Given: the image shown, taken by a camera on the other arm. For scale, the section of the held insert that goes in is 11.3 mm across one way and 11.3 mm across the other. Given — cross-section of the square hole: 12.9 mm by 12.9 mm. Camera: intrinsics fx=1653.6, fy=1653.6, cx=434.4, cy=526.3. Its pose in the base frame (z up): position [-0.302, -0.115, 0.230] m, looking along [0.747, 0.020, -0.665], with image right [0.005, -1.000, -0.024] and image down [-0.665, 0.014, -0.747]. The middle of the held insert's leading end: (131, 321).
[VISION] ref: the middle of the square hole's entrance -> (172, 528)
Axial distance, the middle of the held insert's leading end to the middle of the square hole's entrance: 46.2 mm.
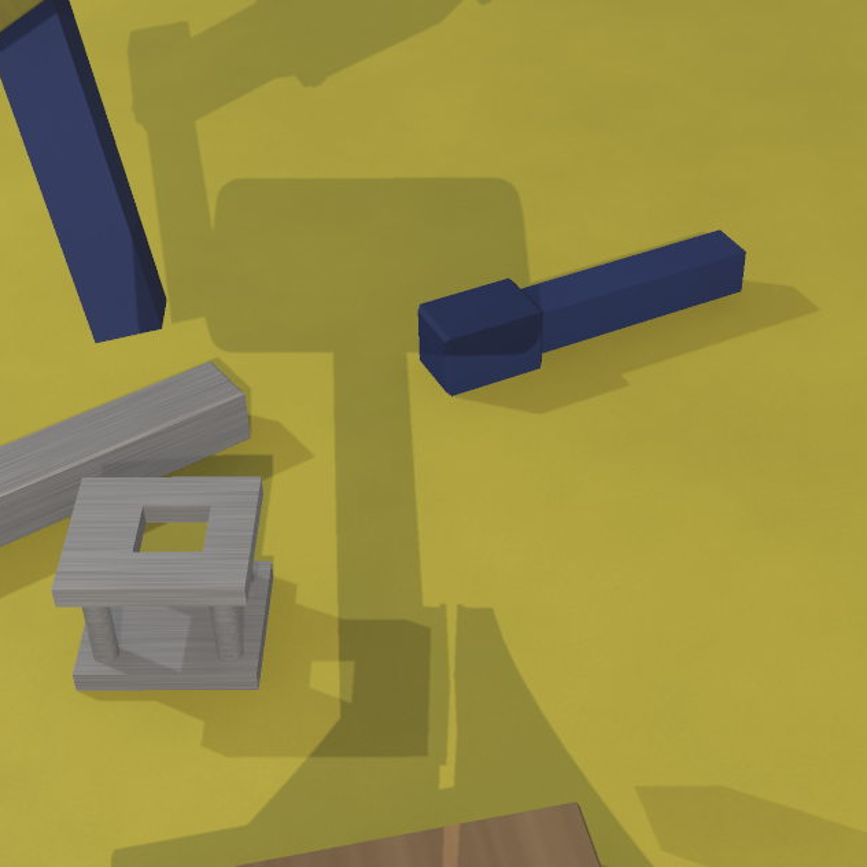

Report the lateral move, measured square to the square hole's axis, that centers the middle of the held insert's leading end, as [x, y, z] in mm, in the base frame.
[-0.3, -0.9, 0.0]
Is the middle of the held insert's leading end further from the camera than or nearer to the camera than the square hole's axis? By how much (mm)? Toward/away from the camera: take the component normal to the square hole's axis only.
further, 0.5 mm
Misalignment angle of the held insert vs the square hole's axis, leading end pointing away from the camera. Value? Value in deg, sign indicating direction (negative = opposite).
-10.4
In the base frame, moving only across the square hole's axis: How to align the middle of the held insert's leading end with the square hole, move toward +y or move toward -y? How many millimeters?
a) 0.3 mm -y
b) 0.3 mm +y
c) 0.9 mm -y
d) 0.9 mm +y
c
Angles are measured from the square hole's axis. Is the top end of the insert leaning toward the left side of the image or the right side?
Left side
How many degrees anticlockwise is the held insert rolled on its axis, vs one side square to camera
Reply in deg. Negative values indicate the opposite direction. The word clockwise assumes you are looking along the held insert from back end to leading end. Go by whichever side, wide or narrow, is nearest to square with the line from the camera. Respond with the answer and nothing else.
-13.0
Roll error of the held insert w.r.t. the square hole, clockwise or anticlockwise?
anticlockwise
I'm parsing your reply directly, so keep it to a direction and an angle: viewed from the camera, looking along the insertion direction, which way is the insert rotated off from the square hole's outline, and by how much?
counterclockwise 5.6°
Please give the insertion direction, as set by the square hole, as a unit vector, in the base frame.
[0.00, 0.00, -1.00]
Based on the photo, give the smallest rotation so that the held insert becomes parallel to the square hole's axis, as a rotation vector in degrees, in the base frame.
[10, -8, 0]
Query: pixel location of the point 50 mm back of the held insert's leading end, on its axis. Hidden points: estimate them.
(31, 28)
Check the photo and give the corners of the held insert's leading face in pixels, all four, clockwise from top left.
(102, 313), (166, 299), (161, 328), (95, 343)
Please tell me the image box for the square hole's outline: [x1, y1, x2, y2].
[132, 505, 210, 551]
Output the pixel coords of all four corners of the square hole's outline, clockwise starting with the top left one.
(142, 505), (210, 505), (202, 551), (132, 551)
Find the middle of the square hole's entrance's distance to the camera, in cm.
31.1 cm
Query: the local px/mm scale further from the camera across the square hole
3.5
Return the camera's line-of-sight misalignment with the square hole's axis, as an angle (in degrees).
49.2°
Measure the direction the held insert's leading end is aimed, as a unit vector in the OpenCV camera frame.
[0.20, 0.82, 0.54]
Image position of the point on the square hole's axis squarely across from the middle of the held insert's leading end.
(136, 322)
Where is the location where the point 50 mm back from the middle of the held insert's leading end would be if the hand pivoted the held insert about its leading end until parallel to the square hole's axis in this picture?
(82, 39)
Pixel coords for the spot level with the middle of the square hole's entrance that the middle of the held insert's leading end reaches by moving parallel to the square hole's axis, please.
(167, 527)
